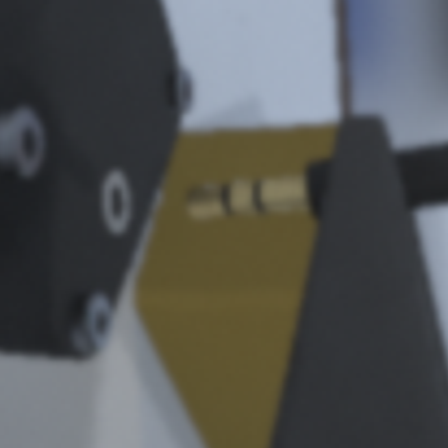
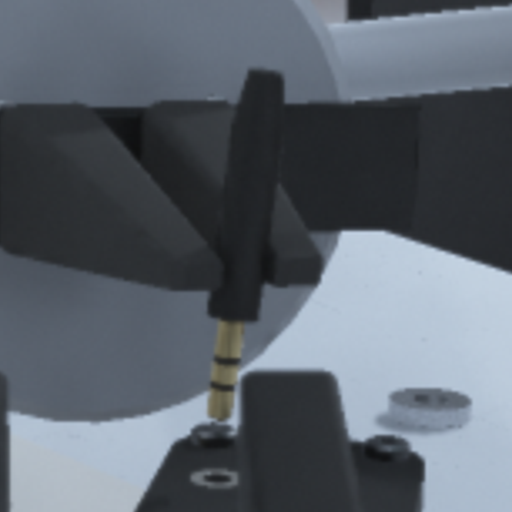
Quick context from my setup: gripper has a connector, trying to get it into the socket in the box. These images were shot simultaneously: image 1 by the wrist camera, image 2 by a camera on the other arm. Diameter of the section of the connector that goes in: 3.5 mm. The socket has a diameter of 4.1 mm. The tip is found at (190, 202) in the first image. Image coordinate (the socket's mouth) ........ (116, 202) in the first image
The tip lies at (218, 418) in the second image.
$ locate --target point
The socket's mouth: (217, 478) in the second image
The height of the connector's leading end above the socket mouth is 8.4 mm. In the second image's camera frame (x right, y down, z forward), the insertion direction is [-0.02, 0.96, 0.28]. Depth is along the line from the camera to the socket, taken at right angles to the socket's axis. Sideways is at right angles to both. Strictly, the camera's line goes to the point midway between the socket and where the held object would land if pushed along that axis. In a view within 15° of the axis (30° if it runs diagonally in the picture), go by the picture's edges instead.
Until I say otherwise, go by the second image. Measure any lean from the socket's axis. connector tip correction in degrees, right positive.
6
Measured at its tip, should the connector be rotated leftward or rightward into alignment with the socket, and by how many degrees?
Rightward, 6°
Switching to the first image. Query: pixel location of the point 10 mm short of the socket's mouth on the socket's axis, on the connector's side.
(203, 202)
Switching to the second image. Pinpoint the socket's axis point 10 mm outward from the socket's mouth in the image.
(220, 406)
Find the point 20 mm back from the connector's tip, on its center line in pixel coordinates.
(238, 271)
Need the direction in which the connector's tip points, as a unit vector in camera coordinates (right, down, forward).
[-0.12, 0.96, 0.26]
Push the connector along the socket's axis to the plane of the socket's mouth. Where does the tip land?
(216, 479)
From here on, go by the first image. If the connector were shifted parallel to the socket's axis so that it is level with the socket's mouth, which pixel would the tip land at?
(117, 202)
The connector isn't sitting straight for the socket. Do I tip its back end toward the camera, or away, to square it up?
Away
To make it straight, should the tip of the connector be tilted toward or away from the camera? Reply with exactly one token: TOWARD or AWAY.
TOWARD
